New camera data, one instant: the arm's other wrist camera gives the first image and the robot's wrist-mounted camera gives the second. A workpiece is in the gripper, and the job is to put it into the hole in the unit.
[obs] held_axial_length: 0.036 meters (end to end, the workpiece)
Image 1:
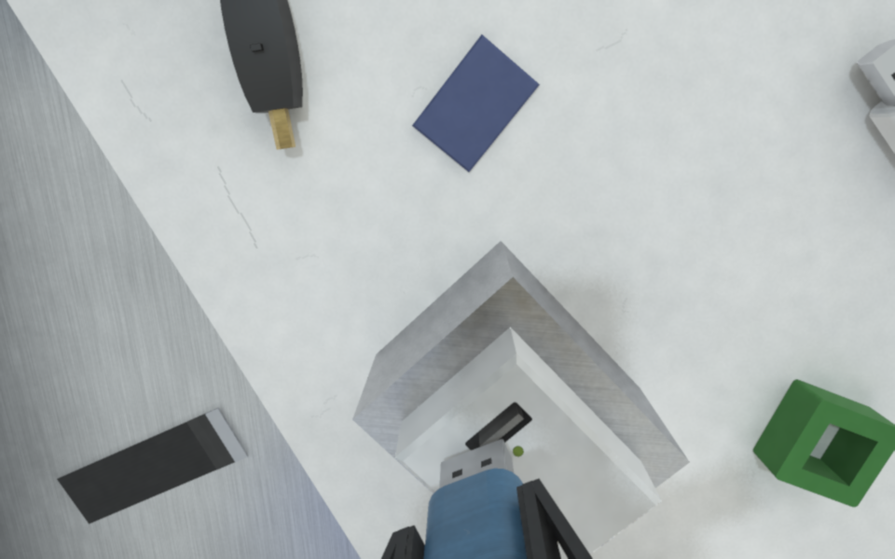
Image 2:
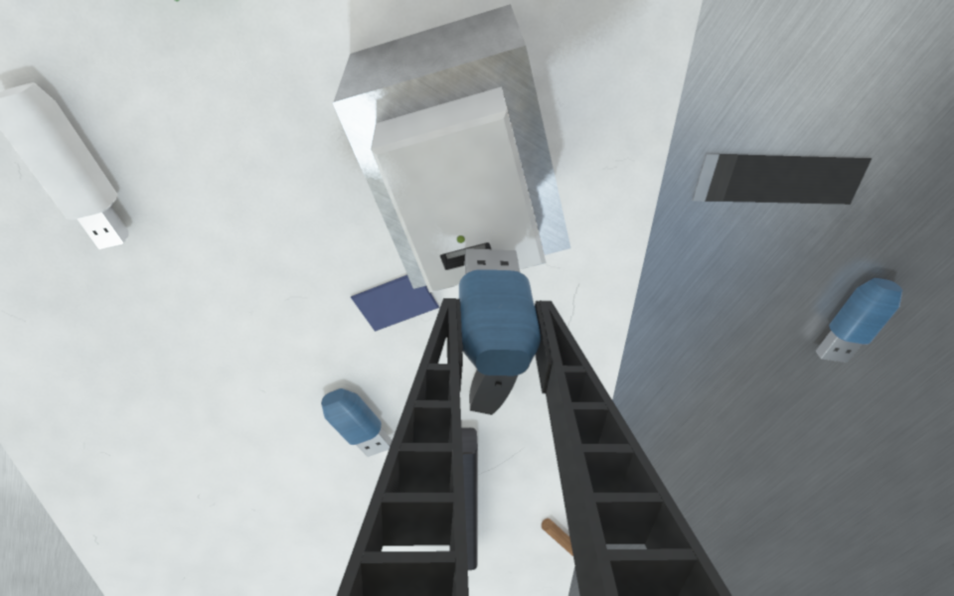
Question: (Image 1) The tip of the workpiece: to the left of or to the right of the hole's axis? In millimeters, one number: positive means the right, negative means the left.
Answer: -4.4
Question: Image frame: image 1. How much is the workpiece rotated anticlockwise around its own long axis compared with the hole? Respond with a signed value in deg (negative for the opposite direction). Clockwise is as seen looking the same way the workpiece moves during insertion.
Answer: -20
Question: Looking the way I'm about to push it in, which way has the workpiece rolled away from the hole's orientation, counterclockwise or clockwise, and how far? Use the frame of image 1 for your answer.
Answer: Clockwise, 20°.
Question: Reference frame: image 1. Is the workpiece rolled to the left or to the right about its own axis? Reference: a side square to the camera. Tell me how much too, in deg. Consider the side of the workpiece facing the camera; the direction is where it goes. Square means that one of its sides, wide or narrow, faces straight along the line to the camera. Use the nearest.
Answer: 21° left
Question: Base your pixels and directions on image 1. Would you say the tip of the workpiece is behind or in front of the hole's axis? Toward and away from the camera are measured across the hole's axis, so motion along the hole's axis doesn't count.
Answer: Behind
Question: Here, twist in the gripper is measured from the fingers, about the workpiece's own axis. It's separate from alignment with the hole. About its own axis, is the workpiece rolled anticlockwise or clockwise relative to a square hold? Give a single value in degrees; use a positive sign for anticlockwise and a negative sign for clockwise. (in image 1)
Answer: 0
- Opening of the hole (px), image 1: [498, 431]
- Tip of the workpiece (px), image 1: [476, 460]
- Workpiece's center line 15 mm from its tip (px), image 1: [478, 514]
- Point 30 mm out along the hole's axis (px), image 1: [512, 547]
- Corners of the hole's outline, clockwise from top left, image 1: [463, 443], [514, 400], [533, 419], [482, 461]
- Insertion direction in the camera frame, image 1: [0.02, -0.26, 0.97]
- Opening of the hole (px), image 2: [466, 256]
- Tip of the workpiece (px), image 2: [490, 256]
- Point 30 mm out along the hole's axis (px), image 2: [472, 339]
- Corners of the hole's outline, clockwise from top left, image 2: [439, 254], [489, 241], [494, 258], [445, 270]
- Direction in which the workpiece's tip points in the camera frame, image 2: [-0.05, -0.62, 0.79]
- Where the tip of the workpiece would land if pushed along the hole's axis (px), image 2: [489, 250]
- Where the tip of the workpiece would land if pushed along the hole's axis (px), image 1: [475, 451]
